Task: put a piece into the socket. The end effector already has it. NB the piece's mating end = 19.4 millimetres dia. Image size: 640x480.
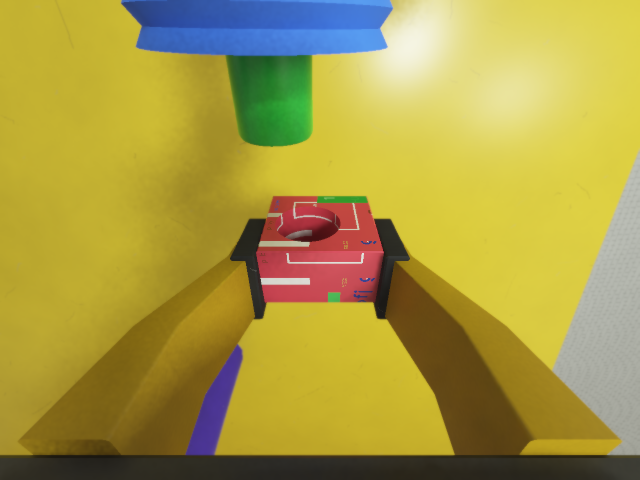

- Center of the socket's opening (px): (307, 222)
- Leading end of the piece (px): (276, 134)
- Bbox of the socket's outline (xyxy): [275, 206, 340, 241]
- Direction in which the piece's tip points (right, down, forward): [-0.01, 0.78, 0.62]
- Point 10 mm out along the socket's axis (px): (307, 195)
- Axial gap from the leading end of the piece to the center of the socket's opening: 29.6 mm
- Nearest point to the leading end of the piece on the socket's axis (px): (305, 131)
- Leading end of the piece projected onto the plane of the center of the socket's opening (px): (284, 227)
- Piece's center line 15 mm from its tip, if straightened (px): (270, 67)

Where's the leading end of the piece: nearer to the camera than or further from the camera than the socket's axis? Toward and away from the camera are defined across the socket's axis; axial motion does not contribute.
Nearer

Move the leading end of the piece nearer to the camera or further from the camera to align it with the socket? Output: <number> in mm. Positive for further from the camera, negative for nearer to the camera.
+2.3

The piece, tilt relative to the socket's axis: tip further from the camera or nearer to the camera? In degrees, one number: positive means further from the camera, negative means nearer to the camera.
+2

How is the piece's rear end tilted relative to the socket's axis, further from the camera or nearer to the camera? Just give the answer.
Nearer
